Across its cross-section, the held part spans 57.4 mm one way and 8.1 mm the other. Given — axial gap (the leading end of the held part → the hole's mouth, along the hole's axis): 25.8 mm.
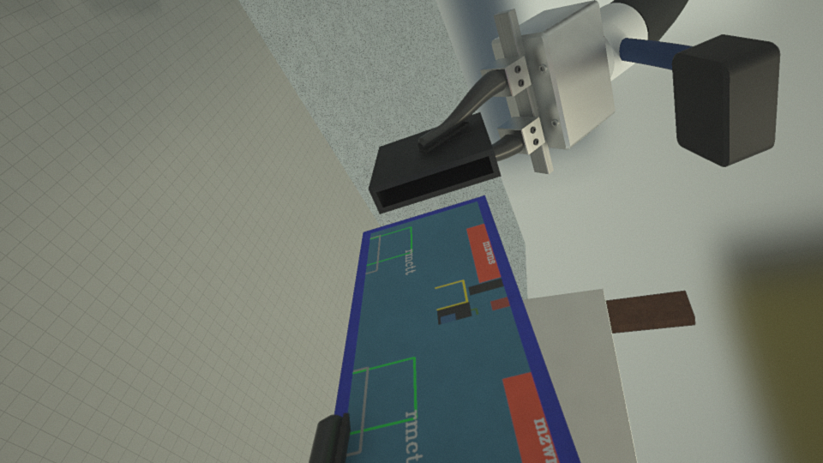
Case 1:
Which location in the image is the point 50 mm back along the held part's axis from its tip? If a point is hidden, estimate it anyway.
[431, 287]

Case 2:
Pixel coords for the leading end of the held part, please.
[425, 220]

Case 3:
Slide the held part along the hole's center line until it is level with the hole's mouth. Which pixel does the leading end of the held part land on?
[425, 194]

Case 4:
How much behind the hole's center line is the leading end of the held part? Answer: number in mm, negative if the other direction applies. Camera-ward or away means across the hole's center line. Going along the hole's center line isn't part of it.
7

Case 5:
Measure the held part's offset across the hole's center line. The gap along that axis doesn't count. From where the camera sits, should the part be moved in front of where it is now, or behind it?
in front

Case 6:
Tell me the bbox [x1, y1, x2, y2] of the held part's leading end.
[367, 197, 485, 241]

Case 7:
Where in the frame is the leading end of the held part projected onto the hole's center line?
[434, 207]

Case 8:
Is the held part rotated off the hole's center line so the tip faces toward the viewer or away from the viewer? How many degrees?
Away, 1°

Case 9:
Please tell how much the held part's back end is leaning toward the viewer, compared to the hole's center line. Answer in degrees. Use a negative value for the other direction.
1

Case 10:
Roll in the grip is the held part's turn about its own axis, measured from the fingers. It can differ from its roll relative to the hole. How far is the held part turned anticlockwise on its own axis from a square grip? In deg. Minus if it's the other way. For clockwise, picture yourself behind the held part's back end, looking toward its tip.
19

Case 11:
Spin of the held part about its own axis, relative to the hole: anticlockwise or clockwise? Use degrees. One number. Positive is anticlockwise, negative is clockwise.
-2

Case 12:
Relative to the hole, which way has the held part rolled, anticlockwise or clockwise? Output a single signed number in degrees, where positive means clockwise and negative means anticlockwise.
2

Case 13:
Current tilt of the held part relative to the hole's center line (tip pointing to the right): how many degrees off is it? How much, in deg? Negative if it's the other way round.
-3

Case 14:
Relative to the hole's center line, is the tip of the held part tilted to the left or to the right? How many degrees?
Left, 3°

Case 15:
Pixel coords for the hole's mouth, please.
[433, 182]

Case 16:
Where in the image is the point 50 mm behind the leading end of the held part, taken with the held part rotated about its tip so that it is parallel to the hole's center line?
[425, 288]

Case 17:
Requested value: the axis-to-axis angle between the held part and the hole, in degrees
3°
